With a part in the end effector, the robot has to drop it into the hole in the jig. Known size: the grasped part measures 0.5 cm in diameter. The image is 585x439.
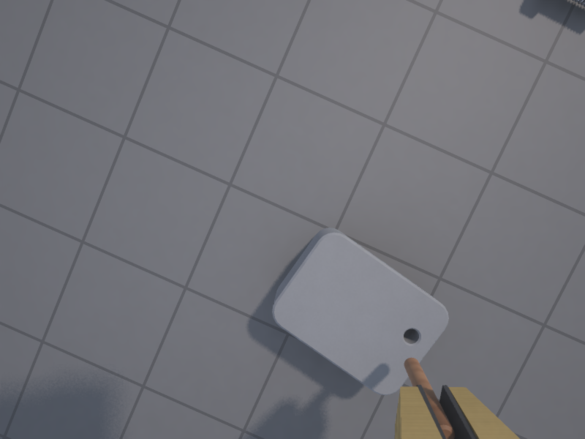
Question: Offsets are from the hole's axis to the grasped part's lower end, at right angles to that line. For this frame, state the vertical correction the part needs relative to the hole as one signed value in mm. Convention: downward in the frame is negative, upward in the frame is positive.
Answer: +5 mm
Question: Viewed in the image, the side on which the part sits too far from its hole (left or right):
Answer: Left
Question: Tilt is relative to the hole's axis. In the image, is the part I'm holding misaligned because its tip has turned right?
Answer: Yes
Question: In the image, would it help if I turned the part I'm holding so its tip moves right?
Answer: No
